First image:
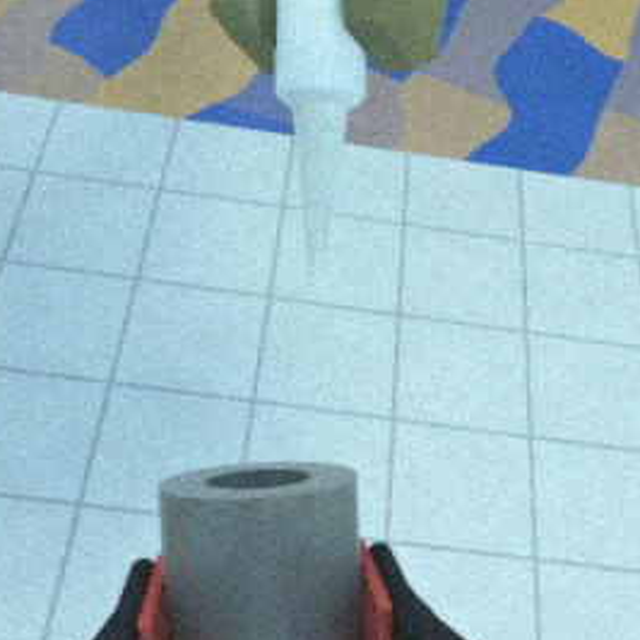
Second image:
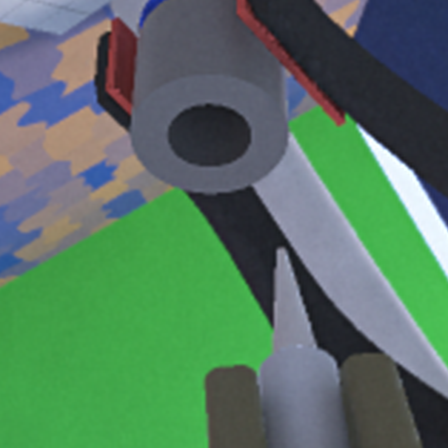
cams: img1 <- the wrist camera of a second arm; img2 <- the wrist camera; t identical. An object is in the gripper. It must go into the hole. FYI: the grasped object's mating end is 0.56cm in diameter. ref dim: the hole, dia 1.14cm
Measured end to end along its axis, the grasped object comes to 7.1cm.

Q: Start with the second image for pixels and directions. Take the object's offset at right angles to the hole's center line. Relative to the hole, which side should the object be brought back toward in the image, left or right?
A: Left
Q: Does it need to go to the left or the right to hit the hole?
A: left
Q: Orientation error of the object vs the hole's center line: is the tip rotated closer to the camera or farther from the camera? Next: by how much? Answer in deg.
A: farther, 1.9 deg
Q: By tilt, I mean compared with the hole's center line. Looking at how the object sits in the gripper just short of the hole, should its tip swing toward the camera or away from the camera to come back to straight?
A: Its tip should swing 1.9° toward the camera.
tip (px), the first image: [316, 288]
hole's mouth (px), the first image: [258, 478]
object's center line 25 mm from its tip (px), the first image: [321, 33]
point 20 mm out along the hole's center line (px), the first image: [247, 293]
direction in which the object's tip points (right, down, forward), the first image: [-0.03, 0.99, 0.12]
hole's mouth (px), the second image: [209, 136]
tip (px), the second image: [281, 251]
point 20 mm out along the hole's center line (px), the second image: [207, 245]
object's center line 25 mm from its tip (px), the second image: [303, 415]
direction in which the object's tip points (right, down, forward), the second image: [-0.03, -0.63, 0.78]
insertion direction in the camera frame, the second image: [0.03, -0.65, 0.76]
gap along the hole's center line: 20.2 mm
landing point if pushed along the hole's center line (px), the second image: [276, 140]
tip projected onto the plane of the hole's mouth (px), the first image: [326, 484]
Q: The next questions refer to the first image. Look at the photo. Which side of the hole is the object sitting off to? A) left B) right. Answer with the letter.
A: B
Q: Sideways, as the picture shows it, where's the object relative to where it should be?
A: Too far right
